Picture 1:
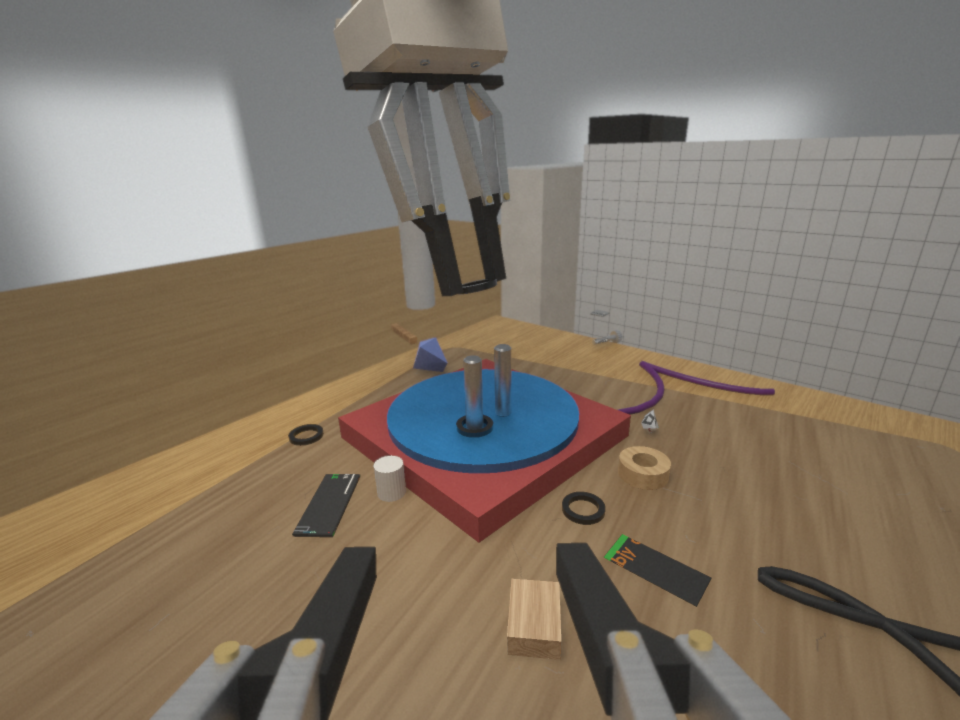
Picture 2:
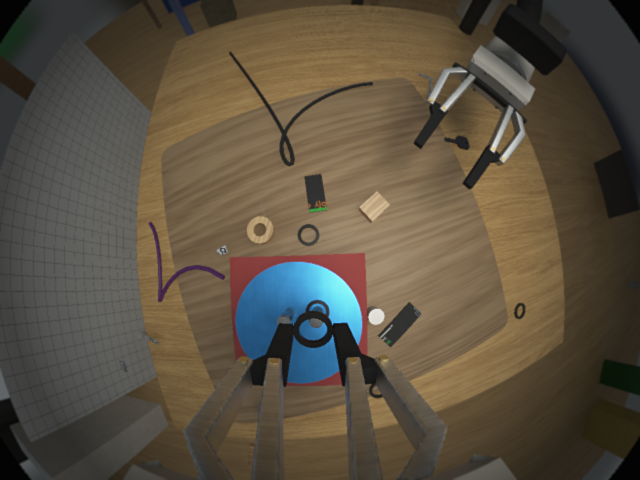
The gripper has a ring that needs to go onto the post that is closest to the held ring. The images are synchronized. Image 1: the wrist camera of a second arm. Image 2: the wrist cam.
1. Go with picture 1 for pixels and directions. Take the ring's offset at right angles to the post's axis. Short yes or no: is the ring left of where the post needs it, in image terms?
No
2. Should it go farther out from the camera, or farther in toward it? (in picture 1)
Farther out from the camera, 4.3 mm.
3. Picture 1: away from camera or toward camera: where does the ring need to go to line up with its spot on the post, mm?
away from camera, 4.3 mm
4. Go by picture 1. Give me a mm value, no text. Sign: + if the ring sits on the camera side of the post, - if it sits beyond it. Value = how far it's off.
4.3
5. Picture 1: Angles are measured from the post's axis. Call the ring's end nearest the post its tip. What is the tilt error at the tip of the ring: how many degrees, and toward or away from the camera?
8° toward the camera
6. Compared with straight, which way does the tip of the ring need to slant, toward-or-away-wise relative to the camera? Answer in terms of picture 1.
Away from the camera
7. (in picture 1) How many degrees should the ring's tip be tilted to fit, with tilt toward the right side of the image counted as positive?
-10°
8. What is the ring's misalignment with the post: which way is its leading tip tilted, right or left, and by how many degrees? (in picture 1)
Right, 10 degrees
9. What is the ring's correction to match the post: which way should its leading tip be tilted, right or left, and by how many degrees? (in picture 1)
Left, 10 degrees
